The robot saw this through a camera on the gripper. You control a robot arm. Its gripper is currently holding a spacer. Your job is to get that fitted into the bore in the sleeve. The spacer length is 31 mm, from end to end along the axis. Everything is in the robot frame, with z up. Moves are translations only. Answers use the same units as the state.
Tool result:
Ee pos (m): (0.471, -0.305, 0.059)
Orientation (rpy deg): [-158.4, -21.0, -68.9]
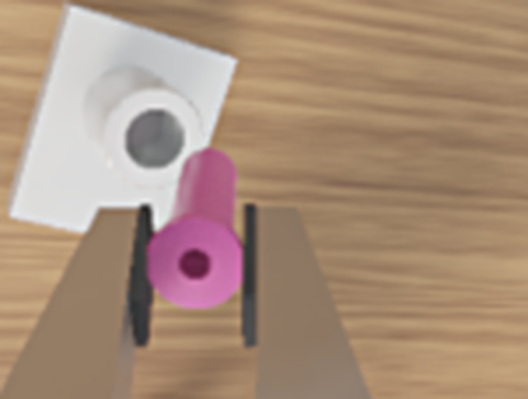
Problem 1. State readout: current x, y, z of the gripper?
(0.471, -0.305, 0.059)
